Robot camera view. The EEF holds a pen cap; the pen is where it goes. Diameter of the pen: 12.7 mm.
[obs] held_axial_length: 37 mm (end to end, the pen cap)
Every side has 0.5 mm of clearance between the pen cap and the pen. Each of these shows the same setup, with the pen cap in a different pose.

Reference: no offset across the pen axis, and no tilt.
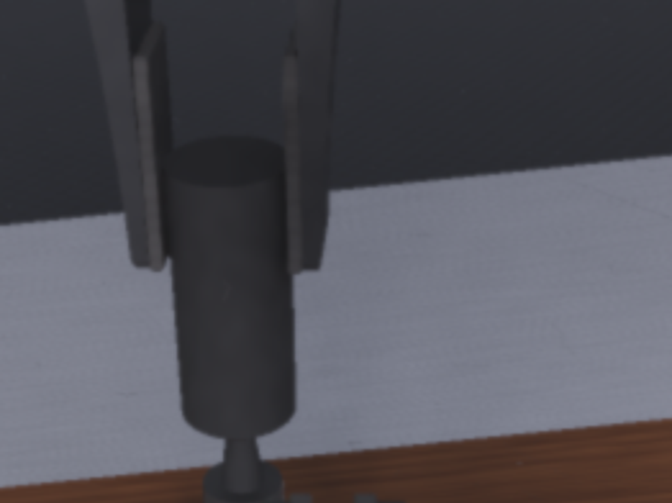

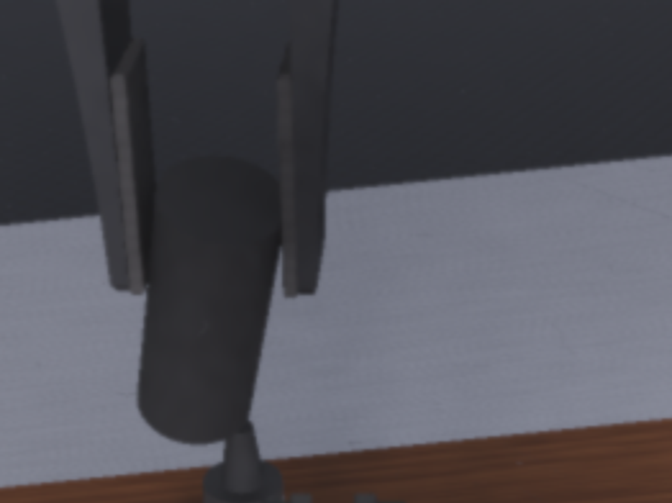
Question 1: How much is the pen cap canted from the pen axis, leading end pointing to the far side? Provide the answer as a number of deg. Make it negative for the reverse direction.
16
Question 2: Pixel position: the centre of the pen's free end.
(239, 426)
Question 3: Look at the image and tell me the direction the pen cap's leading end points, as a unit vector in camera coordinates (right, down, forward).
[-0.10, 0.64, 0.76]

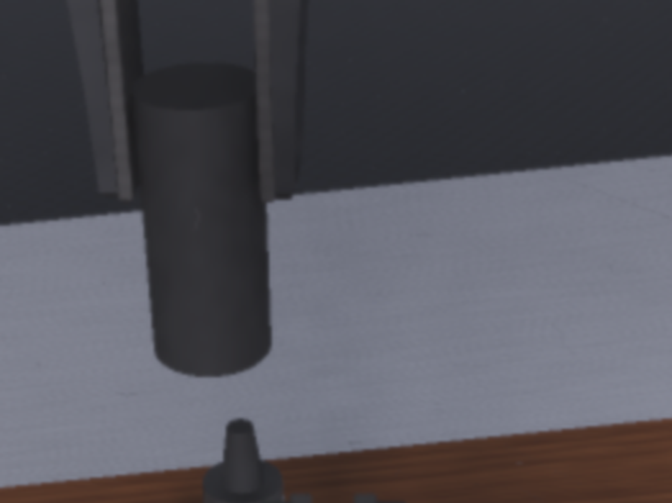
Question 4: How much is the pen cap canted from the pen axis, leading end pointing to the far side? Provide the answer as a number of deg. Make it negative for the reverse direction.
0
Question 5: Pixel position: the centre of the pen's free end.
(239, 426)
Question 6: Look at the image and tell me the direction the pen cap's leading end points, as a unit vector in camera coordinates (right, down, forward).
[0.05, 0.83, 0.56]

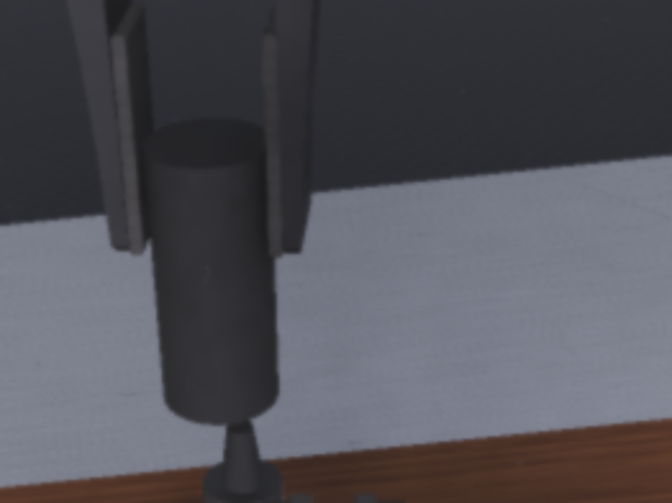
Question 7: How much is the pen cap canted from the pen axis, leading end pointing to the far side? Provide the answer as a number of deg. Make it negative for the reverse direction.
0
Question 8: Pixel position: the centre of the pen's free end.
(239, 426)
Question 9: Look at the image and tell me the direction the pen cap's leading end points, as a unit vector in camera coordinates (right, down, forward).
[0.05, 0.83, 0.56]

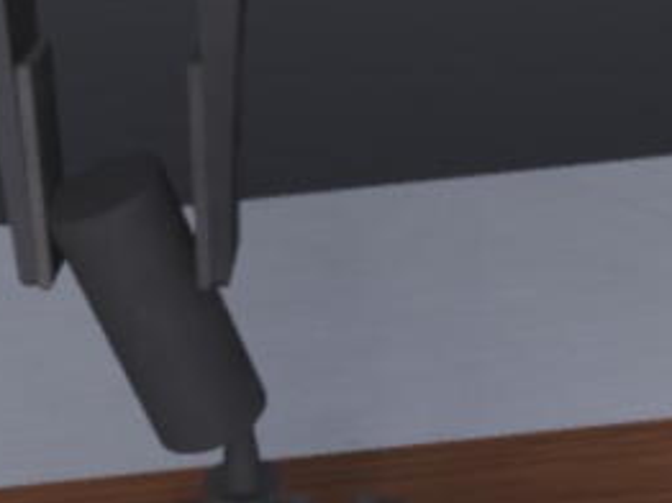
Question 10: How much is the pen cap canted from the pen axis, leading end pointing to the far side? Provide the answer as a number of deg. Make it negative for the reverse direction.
0
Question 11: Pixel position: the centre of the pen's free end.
(239, 426)
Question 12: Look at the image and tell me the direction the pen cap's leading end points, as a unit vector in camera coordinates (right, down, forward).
[0.38, 0.76, 0.53]

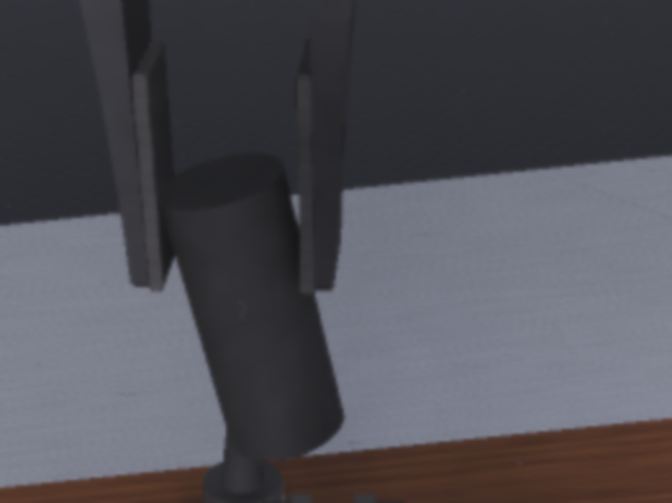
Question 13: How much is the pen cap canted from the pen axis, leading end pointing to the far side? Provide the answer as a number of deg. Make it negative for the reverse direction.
-2
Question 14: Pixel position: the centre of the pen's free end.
(239, 426)
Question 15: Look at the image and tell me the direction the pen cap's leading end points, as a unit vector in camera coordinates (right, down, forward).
[0.25, 0.82, 0.51]

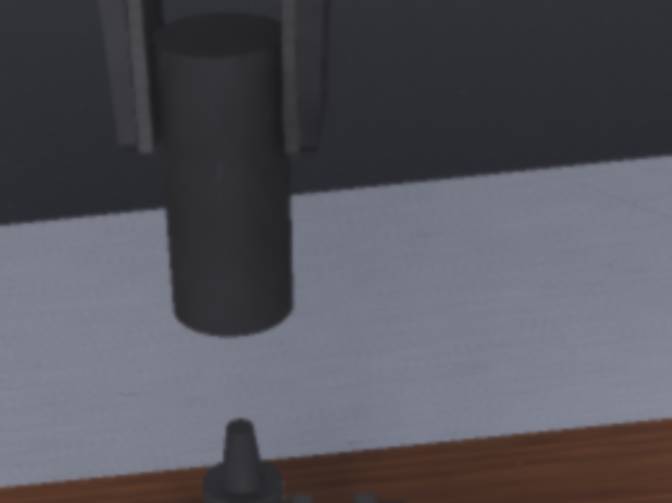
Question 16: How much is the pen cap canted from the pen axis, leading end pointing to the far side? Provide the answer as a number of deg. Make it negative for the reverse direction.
0
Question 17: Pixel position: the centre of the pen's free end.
(239, 426)
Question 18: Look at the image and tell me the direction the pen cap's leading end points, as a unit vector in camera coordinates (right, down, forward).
[0.05, 0.83, 0.56]

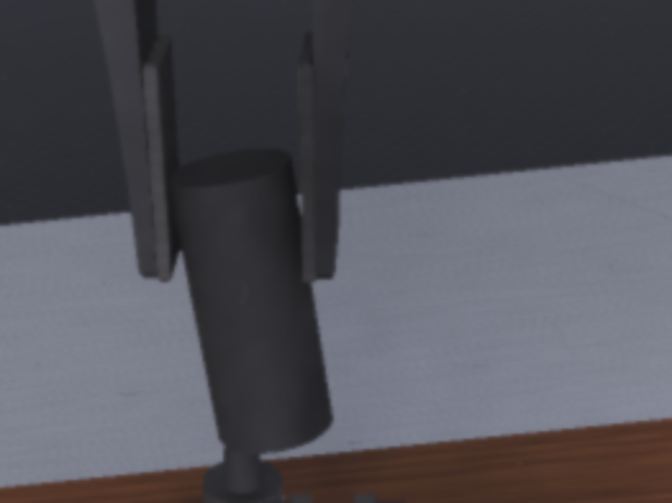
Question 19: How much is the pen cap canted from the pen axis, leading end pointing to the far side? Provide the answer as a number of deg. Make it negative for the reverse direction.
-9
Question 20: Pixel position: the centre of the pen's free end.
(239, 426)
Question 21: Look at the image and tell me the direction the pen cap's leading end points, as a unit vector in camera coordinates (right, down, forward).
[0.18, 0.89, 0.42]
